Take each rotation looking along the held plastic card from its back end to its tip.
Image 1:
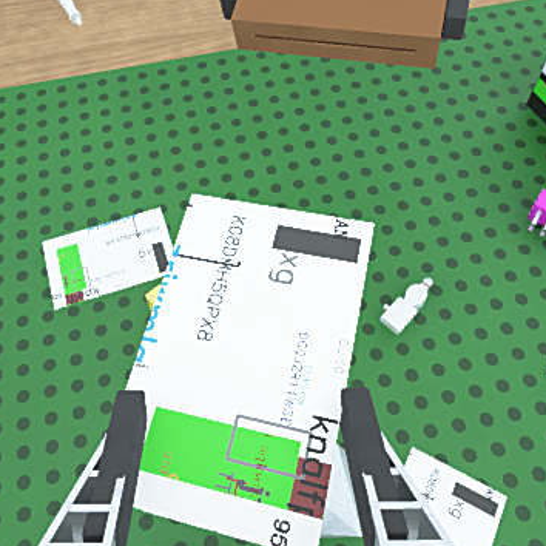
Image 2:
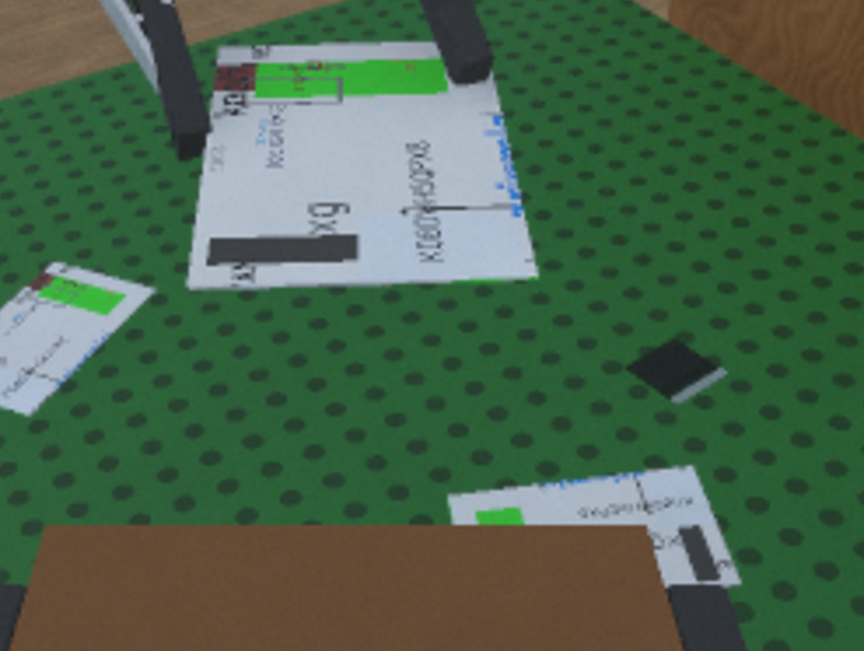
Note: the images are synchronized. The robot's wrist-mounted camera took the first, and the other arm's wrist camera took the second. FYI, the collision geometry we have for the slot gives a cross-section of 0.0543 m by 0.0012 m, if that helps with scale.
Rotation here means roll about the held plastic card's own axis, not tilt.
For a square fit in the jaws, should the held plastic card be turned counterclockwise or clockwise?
Clockwise
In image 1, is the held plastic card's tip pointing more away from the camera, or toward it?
Away
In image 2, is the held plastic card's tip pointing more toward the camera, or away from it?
Toward
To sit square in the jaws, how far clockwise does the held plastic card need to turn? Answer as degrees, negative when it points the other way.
6
